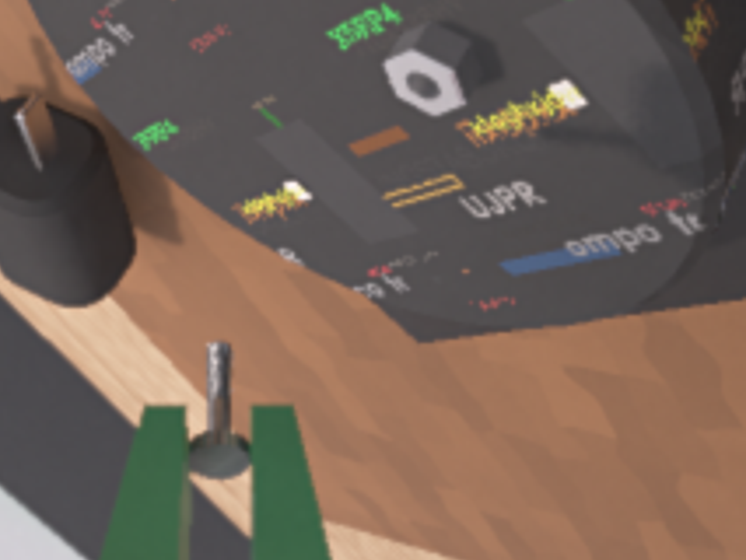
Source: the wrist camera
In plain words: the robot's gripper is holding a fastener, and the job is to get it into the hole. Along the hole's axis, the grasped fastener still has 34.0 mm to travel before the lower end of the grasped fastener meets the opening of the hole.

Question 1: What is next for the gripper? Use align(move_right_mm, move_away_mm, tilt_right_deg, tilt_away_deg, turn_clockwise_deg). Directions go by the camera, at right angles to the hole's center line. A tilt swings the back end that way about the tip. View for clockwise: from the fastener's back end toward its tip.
align(3.9, -19.3, -25, 24, 0)

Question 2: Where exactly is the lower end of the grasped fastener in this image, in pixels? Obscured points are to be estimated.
(219, 348)

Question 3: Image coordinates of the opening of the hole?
(422, 86)

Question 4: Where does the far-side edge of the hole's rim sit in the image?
(416, 95)

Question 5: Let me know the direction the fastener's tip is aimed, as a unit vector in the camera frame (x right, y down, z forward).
[-0.02, -0.71, 0.70]

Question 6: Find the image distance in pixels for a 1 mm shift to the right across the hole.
8.5

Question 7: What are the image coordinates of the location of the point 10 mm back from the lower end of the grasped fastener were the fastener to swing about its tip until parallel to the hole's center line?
(176, 417)

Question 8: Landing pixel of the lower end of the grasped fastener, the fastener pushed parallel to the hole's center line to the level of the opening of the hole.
(350, 141)

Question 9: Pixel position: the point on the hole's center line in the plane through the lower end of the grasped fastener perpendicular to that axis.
(282, 313)

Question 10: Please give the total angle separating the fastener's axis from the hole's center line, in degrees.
34
